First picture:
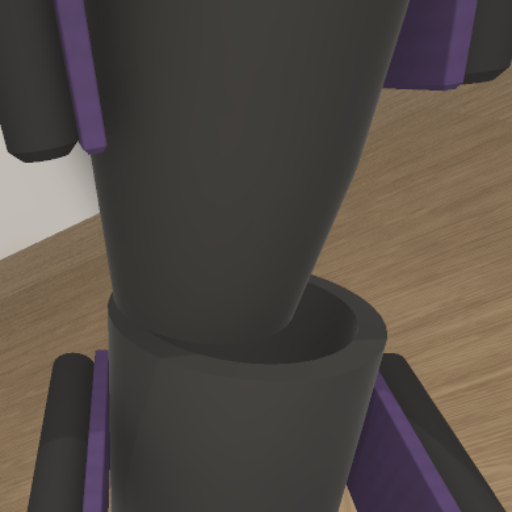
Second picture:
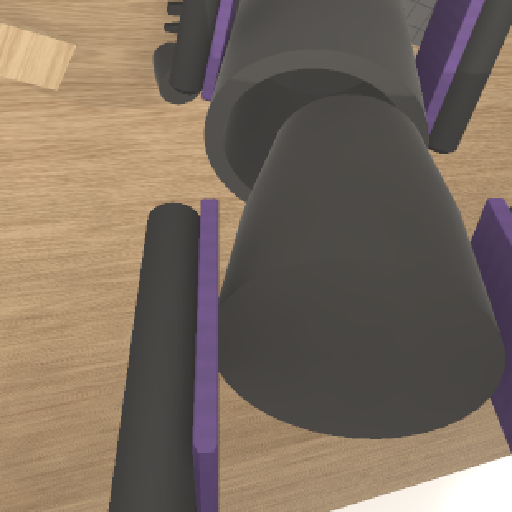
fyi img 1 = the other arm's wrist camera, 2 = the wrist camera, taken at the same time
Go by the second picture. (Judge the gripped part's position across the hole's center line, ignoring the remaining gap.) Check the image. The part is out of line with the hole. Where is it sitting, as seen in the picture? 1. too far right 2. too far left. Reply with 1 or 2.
1
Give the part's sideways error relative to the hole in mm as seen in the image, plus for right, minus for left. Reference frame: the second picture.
+5.2 mm
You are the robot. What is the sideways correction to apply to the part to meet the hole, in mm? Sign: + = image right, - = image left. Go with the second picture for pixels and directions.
-5.2 mm
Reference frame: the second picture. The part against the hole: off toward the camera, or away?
away
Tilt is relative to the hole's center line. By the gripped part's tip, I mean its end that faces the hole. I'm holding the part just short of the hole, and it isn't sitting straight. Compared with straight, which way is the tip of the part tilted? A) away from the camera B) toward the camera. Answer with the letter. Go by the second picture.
A
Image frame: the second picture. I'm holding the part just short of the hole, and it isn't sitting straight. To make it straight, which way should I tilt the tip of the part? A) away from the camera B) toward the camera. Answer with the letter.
B
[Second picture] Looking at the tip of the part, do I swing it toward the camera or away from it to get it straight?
Toward
